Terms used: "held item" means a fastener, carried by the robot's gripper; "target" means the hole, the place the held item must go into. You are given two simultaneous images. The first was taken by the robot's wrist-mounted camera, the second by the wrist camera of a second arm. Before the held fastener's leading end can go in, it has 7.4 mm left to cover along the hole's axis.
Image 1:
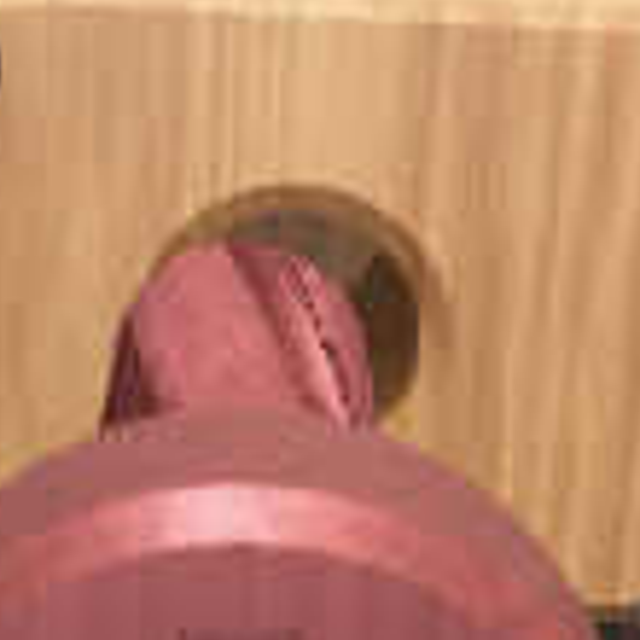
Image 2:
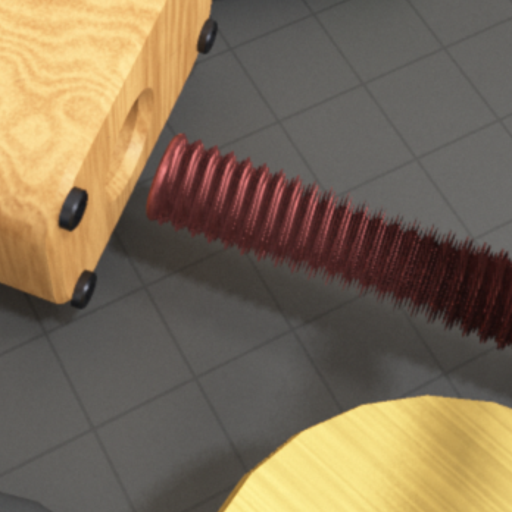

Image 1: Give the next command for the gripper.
Shift the fastener 3.5 mm to the right. Then slide it straight in.
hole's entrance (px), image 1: (292, 344)
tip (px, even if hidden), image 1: (238, 364)
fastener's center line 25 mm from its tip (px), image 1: (238, 449)
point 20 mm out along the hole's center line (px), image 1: (297, 402)
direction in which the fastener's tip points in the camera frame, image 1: [0.00, -0.28, 0.96]
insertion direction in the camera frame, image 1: [0.00, -0.26, 0.96]
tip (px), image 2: (162, 175)
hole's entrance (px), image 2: (130, 144)
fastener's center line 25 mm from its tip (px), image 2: (304, 227)
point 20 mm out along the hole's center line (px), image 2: (241, 183)
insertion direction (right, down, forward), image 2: [-0.93, -0.32, 0.16]
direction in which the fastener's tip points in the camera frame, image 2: [-0.93, -0.33, 0.15]
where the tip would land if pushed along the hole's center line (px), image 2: (122, 161)
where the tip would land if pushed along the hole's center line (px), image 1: (238, 343)
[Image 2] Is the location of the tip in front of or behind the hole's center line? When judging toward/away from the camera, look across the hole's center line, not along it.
in front
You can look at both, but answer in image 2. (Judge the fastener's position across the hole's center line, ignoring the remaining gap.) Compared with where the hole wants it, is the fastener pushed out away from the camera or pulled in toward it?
Pulled in
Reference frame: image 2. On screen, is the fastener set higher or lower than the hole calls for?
lower
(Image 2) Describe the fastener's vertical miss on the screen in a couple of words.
Too far down
